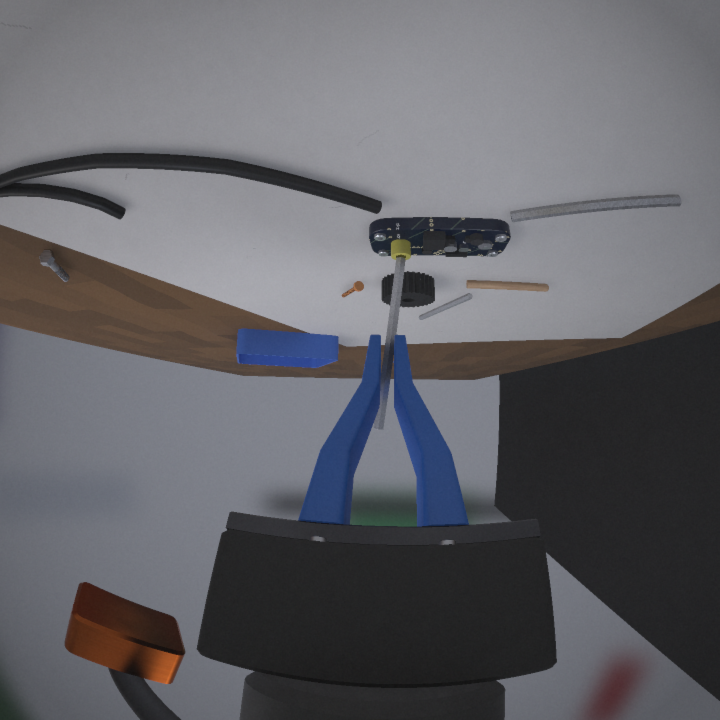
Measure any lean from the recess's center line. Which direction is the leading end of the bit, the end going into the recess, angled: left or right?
right
